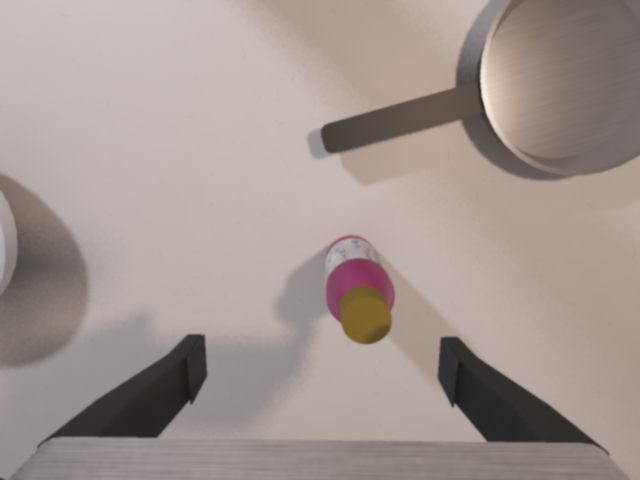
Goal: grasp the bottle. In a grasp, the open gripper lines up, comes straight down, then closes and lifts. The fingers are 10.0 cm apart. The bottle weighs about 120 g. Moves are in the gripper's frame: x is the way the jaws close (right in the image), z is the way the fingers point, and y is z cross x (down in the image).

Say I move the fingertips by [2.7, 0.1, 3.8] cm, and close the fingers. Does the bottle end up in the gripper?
No

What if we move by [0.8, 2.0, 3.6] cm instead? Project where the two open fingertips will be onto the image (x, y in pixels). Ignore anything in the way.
[243, 355] and [432, 357]

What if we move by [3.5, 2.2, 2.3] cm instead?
[292, 373] and [493, 375]

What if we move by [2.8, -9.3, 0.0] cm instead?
[265, 133] and [529, 134]

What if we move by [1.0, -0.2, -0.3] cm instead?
[226, 355] and [464, 357]
